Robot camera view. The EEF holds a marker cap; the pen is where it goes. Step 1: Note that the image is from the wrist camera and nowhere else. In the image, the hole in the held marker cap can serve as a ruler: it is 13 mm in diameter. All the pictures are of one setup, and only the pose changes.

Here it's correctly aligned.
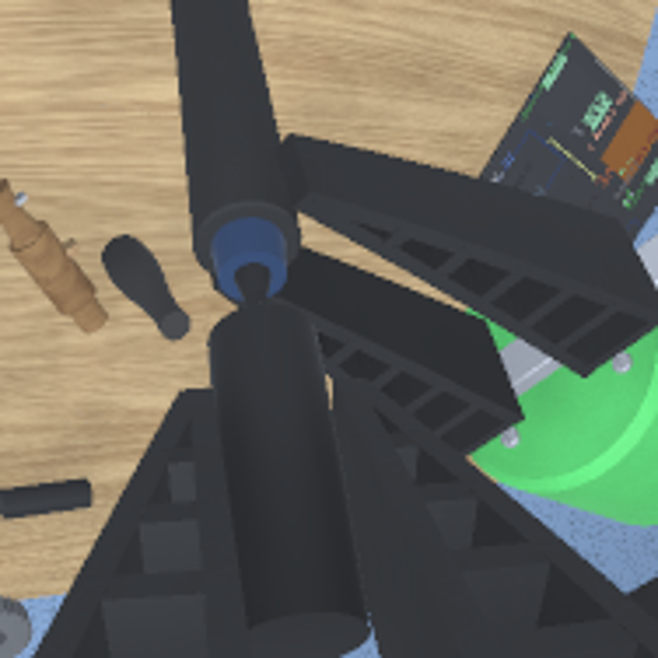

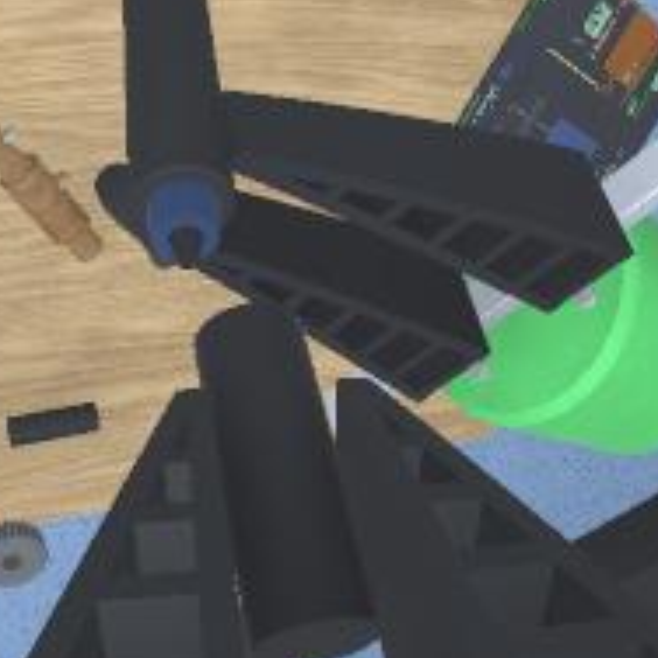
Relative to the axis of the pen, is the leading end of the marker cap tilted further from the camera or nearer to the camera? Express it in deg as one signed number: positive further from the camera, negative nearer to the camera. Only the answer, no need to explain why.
+3
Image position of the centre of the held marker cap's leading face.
[248, 338]
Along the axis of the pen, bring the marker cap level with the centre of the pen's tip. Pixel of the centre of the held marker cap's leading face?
[237, 257]
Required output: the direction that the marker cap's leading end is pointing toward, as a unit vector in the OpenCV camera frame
[-0.15, -0.85, 0.51]

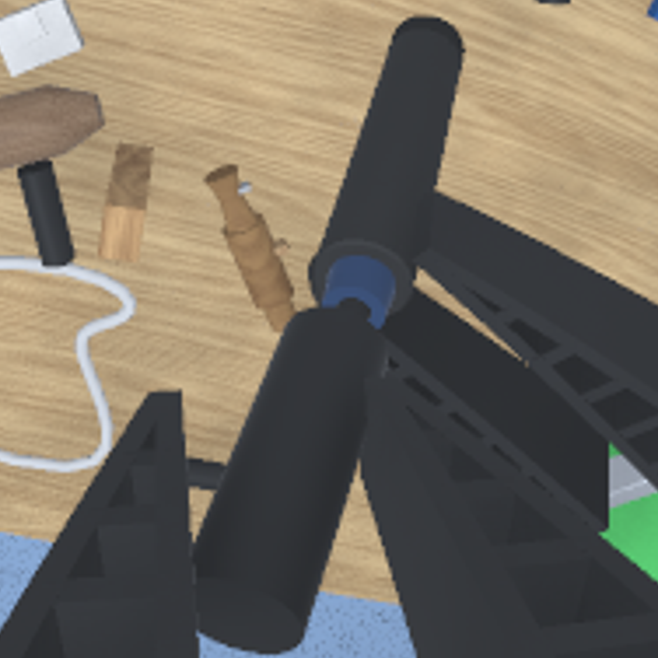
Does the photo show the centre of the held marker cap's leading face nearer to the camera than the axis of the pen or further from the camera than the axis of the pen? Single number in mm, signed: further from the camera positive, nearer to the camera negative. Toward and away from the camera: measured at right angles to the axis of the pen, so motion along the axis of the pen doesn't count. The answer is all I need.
-8.1
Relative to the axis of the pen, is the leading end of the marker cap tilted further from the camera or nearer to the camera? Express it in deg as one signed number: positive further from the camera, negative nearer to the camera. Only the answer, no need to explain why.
+3
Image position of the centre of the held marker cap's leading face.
[335, 347]
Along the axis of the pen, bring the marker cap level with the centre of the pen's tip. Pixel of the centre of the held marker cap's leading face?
[351, 295]
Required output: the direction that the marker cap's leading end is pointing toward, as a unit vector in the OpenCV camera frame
[0.33, -0.75, 0.58]

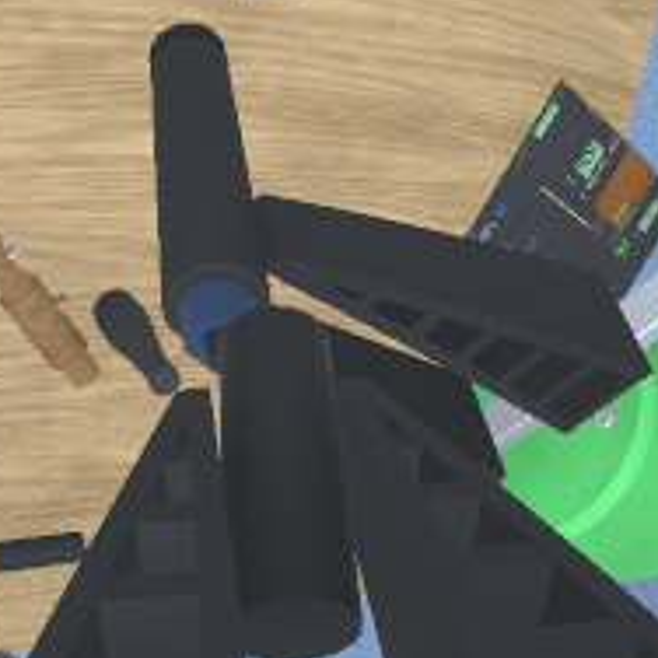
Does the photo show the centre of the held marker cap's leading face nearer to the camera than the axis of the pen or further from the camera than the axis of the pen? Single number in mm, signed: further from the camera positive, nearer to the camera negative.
-3.8
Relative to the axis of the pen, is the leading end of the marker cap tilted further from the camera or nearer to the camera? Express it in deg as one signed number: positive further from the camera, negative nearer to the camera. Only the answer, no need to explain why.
+2
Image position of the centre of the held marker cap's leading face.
[273, 345]
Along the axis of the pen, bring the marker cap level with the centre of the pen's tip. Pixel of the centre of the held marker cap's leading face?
[272, 338]
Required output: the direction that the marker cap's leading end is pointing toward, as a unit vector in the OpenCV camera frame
[0.00, -0.79, 0.62]

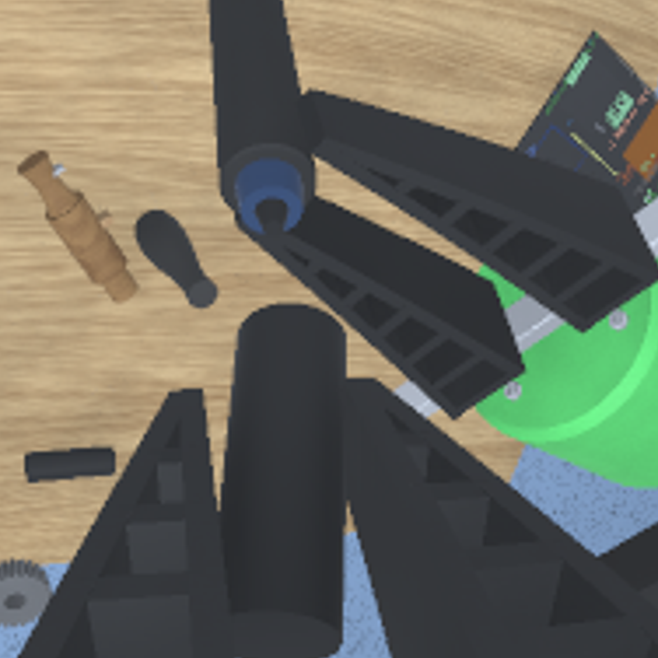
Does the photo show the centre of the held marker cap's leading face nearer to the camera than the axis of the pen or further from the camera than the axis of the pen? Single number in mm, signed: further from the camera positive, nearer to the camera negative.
-2.6
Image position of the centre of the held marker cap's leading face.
[291, 339]
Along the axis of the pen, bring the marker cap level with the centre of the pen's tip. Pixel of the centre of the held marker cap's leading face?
[277, 217]
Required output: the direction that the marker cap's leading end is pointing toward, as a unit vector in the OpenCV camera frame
[0.10, -0.83, 0.55]

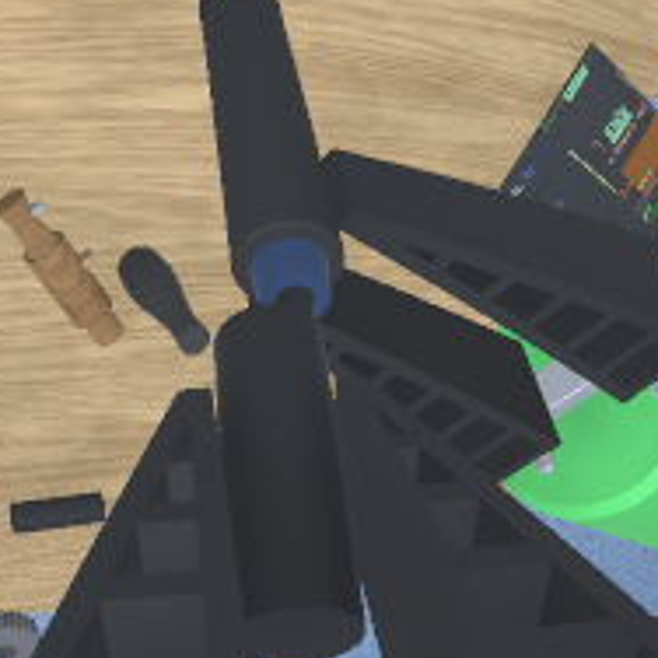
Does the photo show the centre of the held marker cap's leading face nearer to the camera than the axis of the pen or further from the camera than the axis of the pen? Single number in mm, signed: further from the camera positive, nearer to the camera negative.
+2.5
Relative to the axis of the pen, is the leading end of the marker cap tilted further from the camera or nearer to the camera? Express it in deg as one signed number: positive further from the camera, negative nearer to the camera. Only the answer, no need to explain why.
+1
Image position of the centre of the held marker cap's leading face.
[268, 342]
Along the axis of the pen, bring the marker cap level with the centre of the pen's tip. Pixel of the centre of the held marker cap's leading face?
[268, 340]
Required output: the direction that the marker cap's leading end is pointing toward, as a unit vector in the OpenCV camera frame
[-0.03, -0.81, 0.58]
